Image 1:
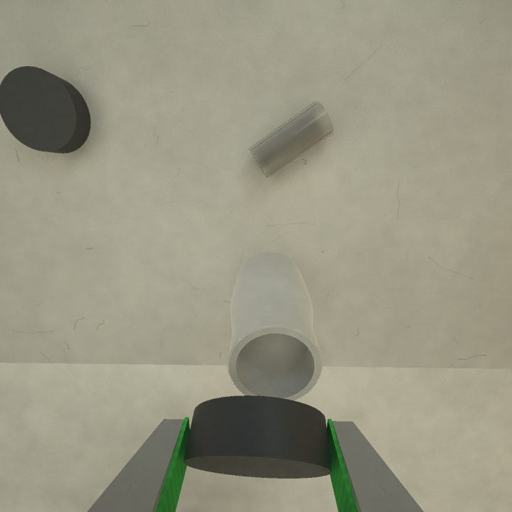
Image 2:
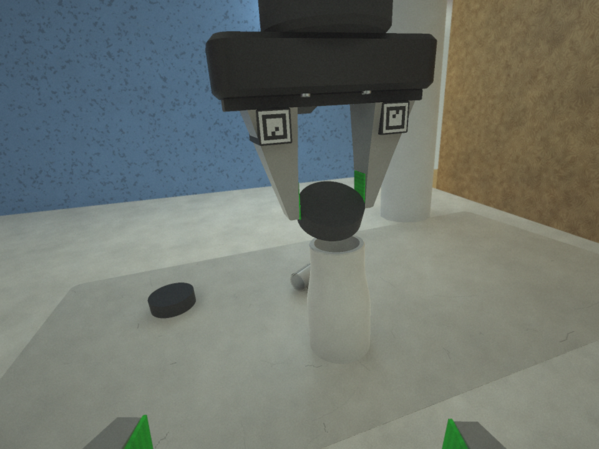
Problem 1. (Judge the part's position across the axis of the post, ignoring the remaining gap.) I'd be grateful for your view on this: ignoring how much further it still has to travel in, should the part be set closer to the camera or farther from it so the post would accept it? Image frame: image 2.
farther

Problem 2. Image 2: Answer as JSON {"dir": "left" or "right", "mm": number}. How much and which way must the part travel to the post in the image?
{"dir": "right", "mm": 4.7}

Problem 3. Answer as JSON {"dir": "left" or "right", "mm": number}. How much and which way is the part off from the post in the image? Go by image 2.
{"dir": "left", "mm": 4.7}

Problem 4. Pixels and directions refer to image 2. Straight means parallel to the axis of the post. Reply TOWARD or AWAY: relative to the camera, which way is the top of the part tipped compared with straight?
TOWARD

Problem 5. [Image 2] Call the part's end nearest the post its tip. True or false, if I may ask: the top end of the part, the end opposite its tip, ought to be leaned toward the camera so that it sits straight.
False

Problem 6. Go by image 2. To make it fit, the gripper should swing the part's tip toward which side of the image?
Right

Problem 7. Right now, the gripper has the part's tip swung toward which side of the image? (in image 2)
Left
